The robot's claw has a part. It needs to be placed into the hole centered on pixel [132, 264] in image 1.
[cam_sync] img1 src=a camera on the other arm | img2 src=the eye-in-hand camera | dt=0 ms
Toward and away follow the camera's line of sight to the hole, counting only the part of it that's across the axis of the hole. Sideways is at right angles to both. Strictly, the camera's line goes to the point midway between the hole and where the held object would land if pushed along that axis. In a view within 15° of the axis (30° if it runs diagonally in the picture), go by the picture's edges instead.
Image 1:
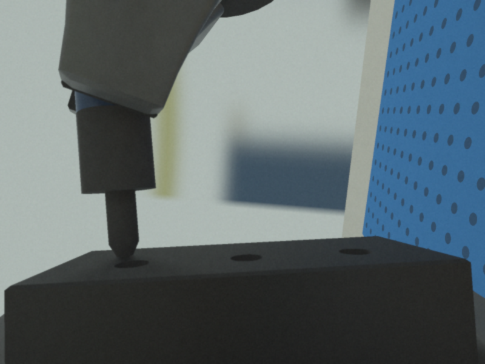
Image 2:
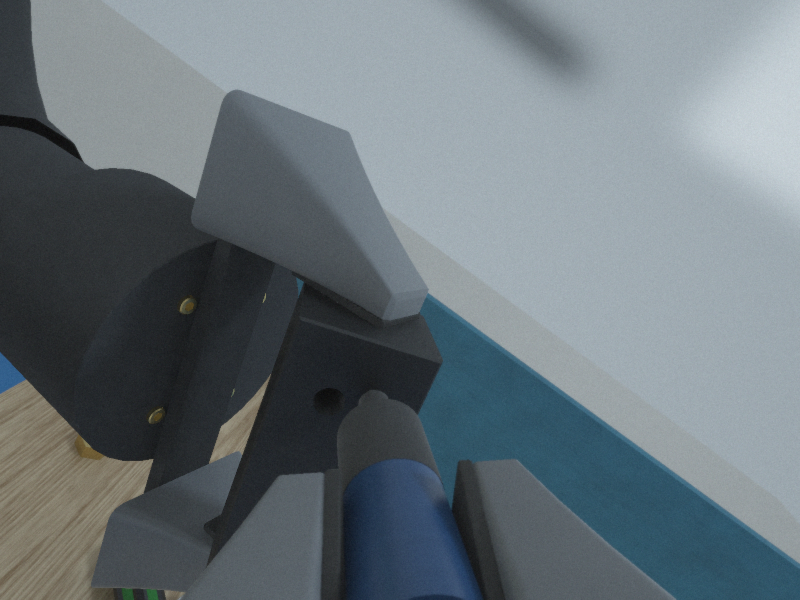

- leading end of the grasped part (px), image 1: (125,255)
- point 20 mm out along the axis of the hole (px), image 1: (129,160)
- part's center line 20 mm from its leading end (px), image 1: (118,164)
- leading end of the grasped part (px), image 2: (372,397)
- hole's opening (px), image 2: (329,402)
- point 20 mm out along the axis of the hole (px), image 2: (328,468)
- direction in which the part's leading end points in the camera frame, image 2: [-0.15, -0.31, 0.94]
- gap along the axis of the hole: 0.2 mm
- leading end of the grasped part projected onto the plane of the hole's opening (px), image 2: (372,396)
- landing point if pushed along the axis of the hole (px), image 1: (125,256)

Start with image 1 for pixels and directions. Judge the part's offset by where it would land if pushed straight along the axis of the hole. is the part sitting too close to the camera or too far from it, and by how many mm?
too far from the camera, 8.6 mm

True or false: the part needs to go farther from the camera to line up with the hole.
False

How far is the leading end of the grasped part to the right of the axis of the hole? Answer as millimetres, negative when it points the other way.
-1.3

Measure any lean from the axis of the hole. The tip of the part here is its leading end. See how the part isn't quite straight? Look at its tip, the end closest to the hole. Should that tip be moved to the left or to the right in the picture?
Left

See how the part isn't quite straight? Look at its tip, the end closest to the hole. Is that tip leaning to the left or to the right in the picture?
Right
